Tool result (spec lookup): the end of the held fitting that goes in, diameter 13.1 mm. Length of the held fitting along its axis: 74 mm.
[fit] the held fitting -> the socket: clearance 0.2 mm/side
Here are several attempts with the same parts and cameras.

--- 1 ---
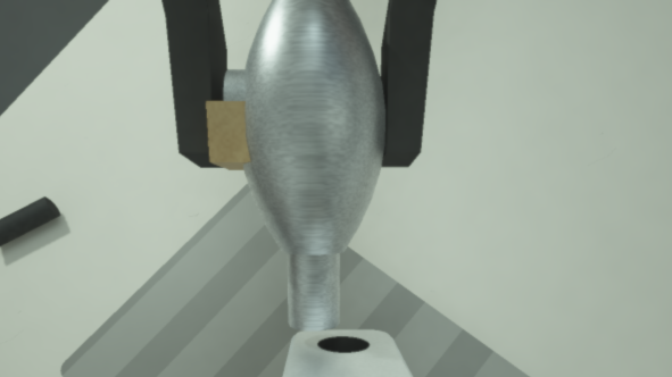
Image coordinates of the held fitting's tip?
x=313, y=324
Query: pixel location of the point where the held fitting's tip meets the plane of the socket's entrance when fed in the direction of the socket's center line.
x=314, y=341

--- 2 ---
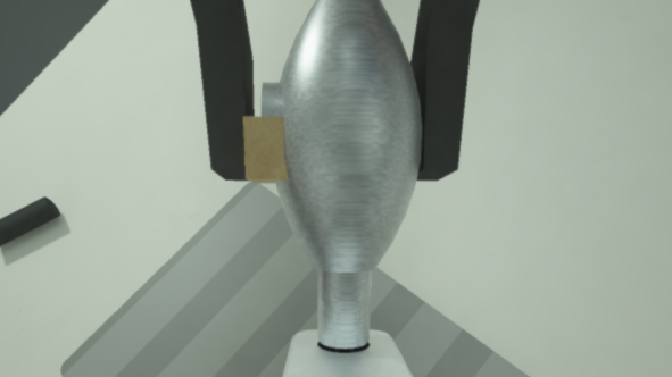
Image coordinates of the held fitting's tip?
x=343, y=340
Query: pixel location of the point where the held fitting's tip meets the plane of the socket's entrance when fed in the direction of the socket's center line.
x=343, y=344

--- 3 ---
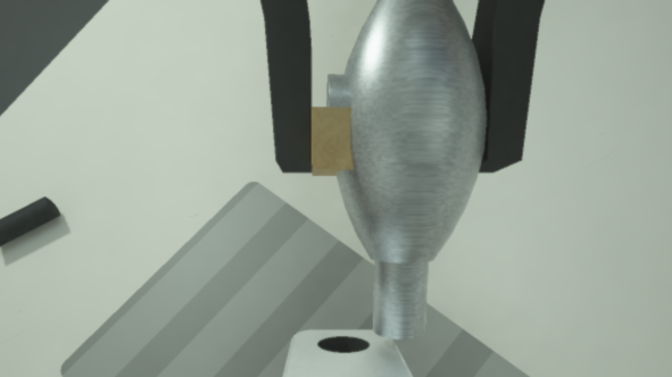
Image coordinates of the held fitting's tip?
x=398, y=332
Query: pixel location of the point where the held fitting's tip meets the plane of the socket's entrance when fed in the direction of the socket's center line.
x=398, y=343

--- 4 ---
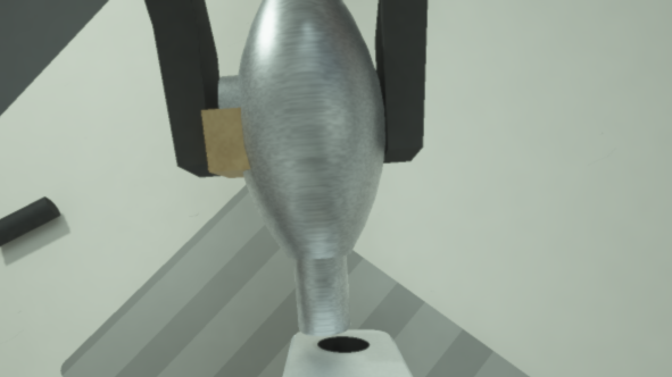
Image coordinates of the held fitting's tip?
x=324, y=328
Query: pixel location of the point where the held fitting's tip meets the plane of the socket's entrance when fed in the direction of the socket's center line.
x=324, y=344

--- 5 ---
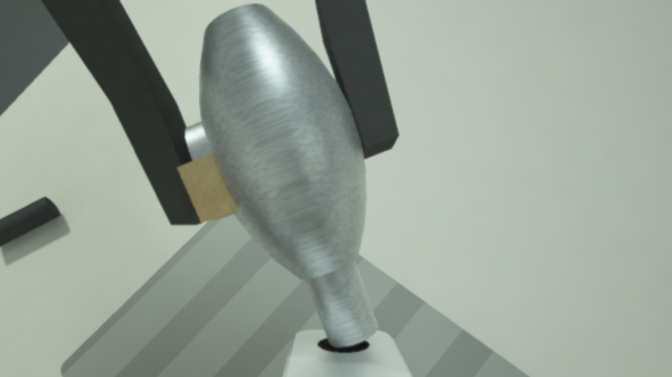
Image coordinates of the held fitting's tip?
x=354, y=335
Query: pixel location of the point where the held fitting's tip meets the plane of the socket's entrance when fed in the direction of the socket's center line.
x=353, y=344

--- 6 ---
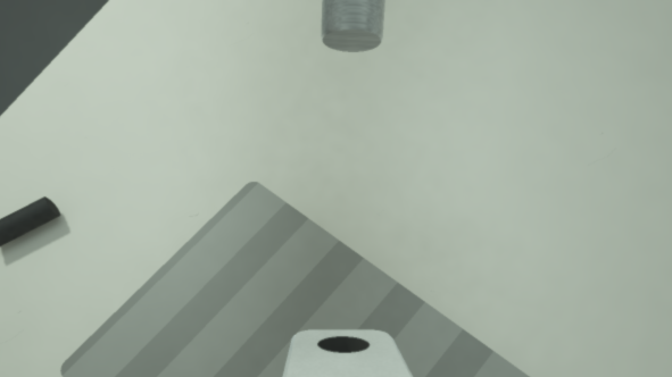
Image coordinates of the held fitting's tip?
x=351, y=41
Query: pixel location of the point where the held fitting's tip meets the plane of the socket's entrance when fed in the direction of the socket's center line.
x=347, y=347

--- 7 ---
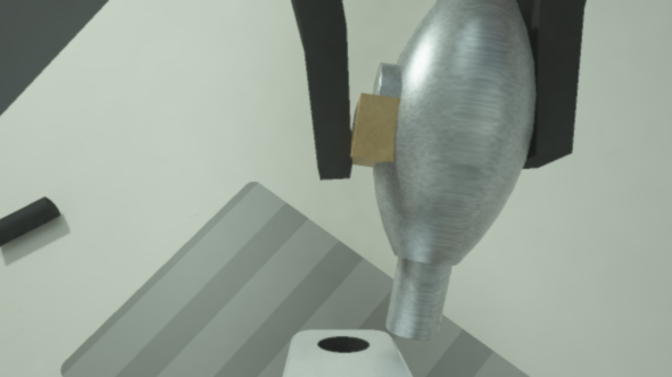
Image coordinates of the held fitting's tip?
x=411, y=331
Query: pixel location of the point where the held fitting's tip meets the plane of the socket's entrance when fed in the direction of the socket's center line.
x=410, y=344
